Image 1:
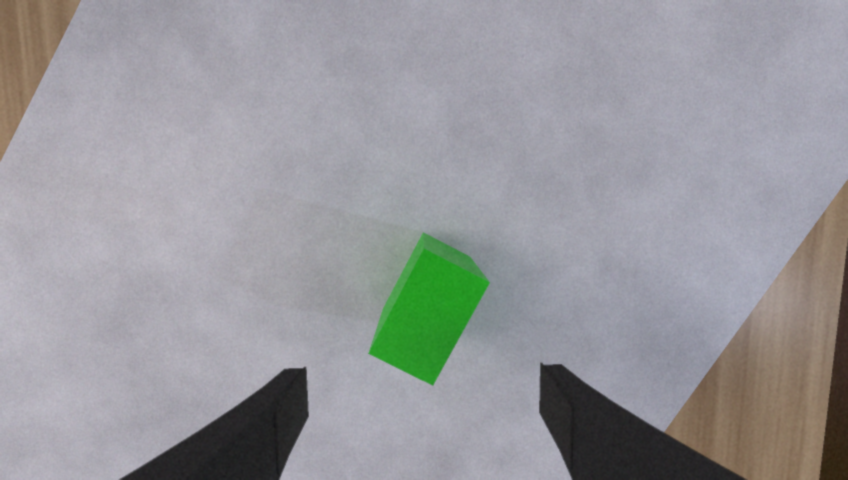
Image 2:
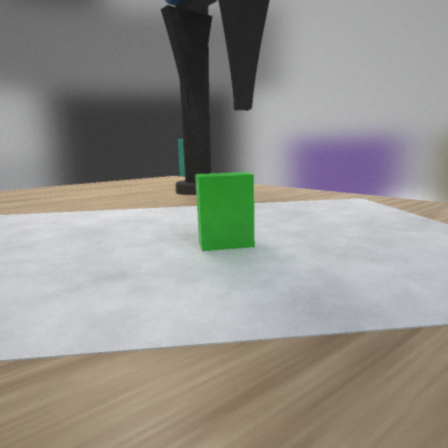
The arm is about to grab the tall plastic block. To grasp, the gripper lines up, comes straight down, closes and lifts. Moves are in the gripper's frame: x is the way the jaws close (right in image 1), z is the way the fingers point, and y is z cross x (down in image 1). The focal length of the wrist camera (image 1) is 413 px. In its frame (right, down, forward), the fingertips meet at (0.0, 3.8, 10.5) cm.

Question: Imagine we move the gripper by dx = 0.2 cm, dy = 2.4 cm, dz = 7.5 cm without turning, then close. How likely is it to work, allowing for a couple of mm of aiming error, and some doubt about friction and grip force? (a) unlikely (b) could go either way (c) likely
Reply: a

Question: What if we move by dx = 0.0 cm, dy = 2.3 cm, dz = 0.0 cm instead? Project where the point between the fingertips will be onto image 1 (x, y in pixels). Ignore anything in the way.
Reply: (424, 471)

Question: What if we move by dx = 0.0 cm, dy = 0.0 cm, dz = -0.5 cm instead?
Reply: (423, 399)
